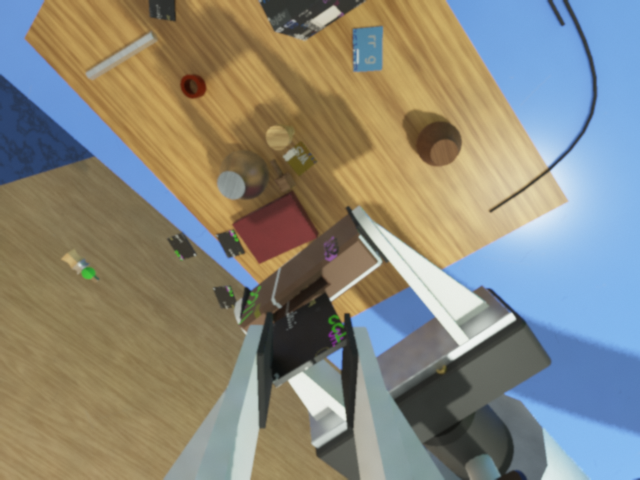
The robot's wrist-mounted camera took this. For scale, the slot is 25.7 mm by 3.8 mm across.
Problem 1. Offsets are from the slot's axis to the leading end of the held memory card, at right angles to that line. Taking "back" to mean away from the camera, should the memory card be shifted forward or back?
forward
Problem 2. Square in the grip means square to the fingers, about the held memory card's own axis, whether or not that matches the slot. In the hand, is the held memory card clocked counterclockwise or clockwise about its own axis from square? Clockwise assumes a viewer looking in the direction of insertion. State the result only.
counterclockwise
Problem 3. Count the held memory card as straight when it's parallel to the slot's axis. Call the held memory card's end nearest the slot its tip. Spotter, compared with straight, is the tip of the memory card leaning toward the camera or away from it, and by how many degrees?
Away from the camera, 4°
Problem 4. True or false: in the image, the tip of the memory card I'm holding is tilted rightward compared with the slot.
False
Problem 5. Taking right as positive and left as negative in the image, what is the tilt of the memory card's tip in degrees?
-9°
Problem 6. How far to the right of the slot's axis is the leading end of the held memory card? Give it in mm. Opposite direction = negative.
0.4
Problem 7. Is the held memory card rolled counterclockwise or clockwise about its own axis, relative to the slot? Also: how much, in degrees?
10 degrees clockwise
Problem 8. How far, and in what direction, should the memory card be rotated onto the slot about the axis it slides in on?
10 degrees counterclockwise
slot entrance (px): [298, 301]
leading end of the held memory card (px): [298, 311]
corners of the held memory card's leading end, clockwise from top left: [268, 326], [325, 291], [328, 296], [271, 330]
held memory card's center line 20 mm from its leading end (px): [306, 339]
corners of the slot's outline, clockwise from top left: [268, 317], [322, 276], [328, 284], [275, 324]
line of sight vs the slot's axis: 27 degrees
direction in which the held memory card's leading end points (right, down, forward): [-0.17, -0.24, 0.96]
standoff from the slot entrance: 3.4 mm
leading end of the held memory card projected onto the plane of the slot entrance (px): [298, 306]
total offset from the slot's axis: 2.2 mm
